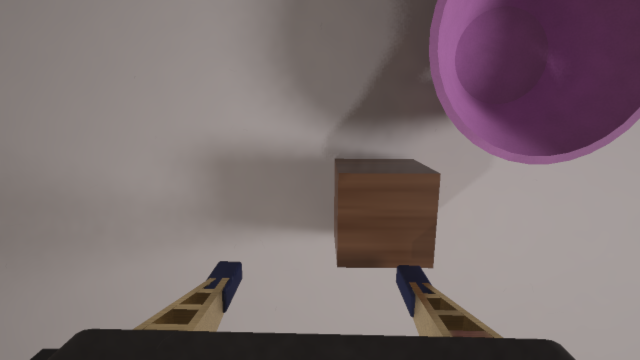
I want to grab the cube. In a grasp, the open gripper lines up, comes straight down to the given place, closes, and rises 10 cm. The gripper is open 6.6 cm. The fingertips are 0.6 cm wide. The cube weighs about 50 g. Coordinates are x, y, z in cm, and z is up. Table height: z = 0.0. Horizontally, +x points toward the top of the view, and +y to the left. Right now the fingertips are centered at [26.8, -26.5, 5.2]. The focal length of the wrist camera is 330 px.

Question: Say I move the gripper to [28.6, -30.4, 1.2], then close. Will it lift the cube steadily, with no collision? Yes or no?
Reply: Yes

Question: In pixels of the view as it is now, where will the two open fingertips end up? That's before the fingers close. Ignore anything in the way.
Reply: [330, 204] and [453, 206]

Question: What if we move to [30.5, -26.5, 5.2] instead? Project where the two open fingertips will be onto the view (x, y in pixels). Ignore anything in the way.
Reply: [238, 187] and [400, 191]

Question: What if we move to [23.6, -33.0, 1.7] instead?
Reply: [377, 294] and [496, 296]

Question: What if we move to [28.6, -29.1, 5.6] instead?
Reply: [300, 236] and [463, 239]

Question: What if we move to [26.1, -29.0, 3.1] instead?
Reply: [302, 264] and [436, 267]
